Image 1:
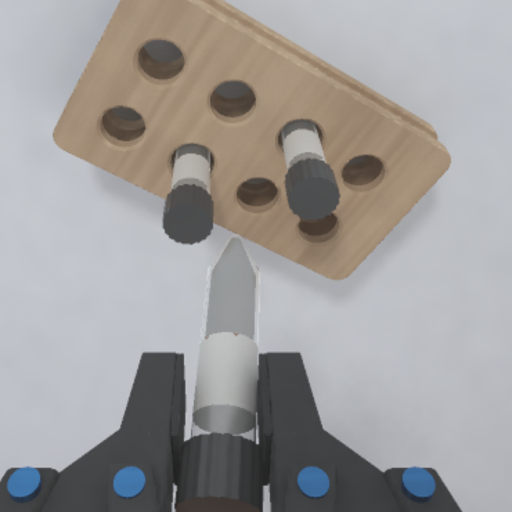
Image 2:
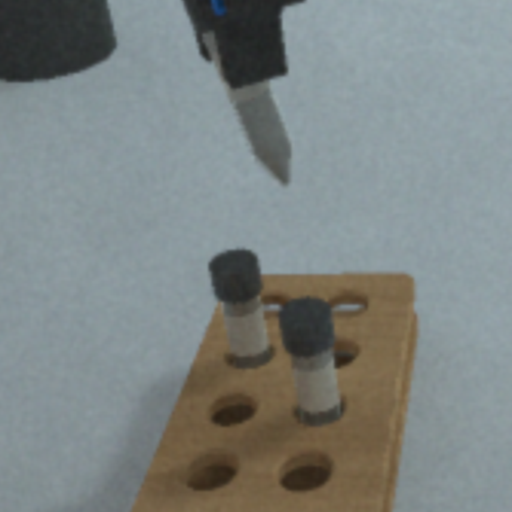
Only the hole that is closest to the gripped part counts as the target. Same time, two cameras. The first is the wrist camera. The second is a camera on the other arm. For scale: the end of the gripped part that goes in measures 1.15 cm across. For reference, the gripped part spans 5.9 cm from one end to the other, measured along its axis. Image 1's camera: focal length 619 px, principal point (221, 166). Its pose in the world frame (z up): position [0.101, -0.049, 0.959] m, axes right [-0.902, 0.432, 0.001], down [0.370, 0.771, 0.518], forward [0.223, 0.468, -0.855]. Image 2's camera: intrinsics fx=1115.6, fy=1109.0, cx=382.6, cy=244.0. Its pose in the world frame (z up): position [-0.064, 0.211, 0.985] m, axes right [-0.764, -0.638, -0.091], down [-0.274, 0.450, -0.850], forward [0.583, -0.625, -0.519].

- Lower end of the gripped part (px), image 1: (235, 237)
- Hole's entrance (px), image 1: (233, 103)
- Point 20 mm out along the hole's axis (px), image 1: (234, 134)
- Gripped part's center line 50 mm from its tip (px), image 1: (222, 457)
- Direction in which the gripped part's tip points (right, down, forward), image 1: [0.07, -0.67, 0.74]
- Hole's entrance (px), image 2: (333, 352)
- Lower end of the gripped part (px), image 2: (287, 184)
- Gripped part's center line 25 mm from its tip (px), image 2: (255, 104)
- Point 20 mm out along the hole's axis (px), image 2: (325, 297)
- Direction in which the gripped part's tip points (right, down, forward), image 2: [0.29, 0.81, 0.51]
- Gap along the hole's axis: 59 mm
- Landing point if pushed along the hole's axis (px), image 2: (314, 358)
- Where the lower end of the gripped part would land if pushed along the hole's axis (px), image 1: (231, 121)
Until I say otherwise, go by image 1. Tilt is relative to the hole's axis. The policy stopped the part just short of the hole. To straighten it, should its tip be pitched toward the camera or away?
Its tip should be pitched away from the camera.
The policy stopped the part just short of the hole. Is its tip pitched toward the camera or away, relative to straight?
Its tip is pitched toward the camera.
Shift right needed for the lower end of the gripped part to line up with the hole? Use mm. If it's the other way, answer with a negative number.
1
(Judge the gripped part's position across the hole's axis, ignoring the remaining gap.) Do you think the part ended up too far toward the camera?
No
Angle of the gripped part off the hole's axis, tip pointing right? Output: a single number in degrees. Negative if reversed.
4
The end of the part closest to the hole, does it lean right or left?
It leans right.
